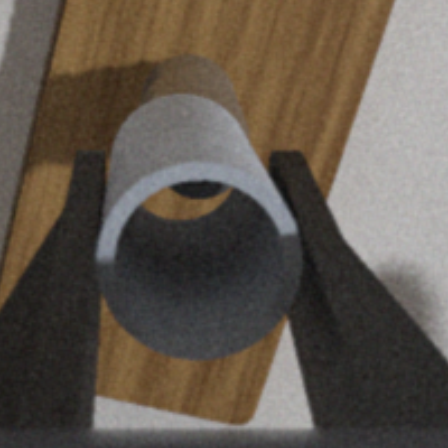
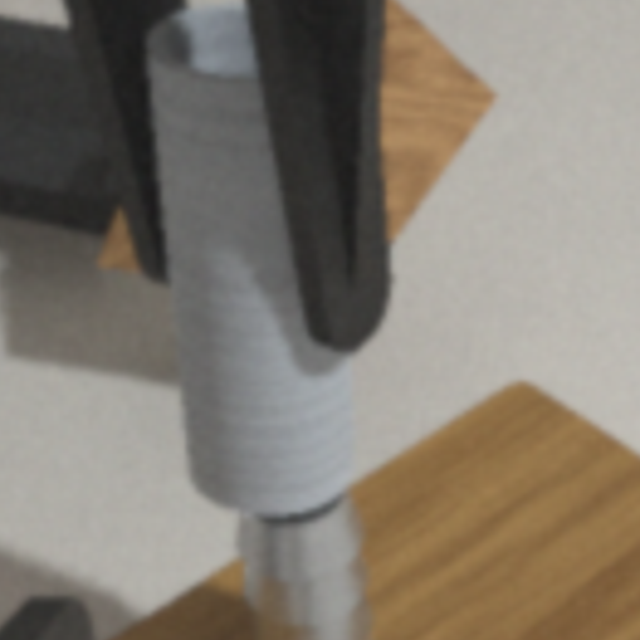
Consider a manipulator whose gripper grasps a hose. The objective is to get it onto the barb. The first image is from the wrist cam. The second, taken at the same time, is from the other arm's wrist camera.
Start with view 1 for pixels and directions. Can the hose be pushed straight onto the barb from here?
No. Tilt the hose's back end 8° farther from the camera, pivoting on its leading end. Shift the hose 0.0026 m right and 0.0006 m farther from the camera. Then slide it straight on.
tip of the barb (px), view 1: (200, 158)
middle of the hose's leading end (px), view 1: (180, 163)
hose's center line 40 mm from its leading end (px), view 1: (195, 241)
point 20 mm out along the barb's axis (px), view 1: (212, 212)
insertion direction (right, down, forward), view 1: [-0.02, -0.36, 0.93]
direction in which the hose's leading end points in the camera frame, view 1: [0.00, -0.23, 0.97]
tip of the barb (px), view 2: (293, 489)
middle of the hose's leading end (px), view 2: (271, 468)
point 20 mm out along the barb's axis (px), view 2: (273, 346)
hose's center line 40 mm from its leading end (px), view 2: (251, 123)
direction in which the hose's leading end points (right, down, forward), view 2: [-0.05, 0.73, 0.68]
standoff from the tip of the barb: 0.0019 m
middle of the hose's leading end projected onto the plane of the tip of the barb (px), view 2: (273, 481)
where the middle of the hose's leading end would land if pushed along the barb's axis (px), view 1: (179, 158)
